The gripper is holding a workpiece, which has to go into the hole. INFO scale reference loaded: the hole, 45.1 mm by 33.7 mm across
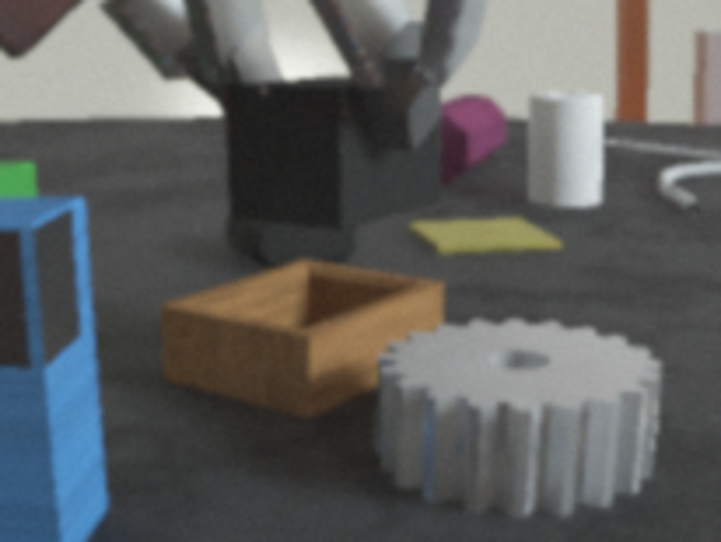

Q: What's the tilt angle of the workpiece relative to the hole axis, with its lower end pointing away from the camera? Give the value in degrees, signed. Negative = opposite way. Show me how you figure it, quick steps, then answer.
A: If it were straight, the workpiece would be seen about 80° from end-on
It's seen about 80° from end-on
Its top leans 80 - 80 = 0°
So: 0
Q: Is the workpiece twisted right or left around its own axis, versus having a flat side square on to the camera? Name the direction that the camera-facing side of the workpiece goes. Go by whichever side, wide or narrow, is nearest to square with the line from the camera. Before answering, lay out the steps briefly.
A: Across its lower end, its midline runs from [286, 203] to [395, 215]
Square to the camera, that would run from [272, 210] to [405, 207]
So it's rolled about 35° left
So: left
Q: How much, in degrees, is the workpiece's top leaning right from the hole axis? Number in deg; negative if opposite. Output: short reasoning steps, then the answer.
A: Lower end at [338, 209]
30 mm back along its center line: [335, 87]
If it were straight, that would be at [336, 87]
The difference has a component of 0.9 px left
At about 4.13 px/mm, that's 0.9 / 4.13 = 0.2 mm
Its top leans asin(0.2 / 30) = 0° that way
So: 0
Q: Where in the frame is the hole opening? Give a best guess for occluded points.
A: [306, 293]
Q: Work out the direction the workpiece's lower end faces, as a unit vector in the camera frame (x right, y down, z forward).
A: [0.04, 0.97, 0.25]
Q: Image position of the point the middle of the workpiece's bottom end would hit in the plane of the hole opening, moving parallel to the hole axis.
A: [339, 289]
